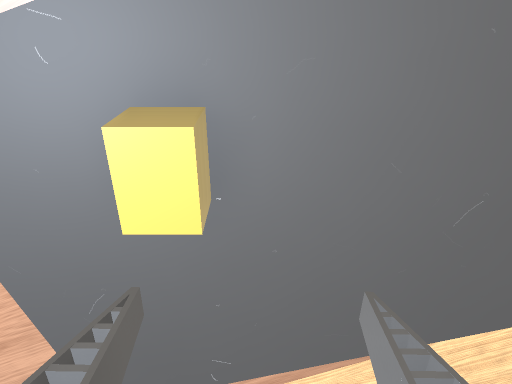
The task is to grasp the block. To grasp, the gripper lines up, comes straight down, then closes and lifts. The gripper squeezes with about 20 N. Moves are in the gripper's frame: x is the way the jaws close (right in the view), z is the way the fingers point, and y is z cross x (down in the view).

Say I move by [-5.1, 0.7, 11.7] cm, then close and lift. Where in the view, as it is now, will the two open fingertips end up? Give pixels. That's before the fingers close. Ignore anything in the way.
[117, 179] and [235, 182]

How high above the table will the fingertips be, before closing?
1.9 cm

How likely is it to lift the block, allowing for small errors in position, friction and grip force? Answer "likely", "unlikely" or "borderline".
likely

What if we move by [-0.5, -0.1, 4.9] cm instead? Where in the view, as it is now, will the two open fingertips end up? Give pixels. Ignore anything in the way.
[160, 224] and [323, 227]

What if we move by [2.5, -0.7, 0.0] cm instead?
[212, 287] and [437, 292]

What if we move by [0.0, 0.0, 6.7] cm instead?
[179, 209] and [328, 212]

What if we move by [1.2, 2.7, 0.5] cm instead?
[182, 343] and [377, 346]

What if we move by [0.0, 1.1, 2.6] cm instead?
[162, 277] and [342, 280]

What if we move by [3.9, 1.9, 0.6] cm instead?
[252, 329] and [449, 333]
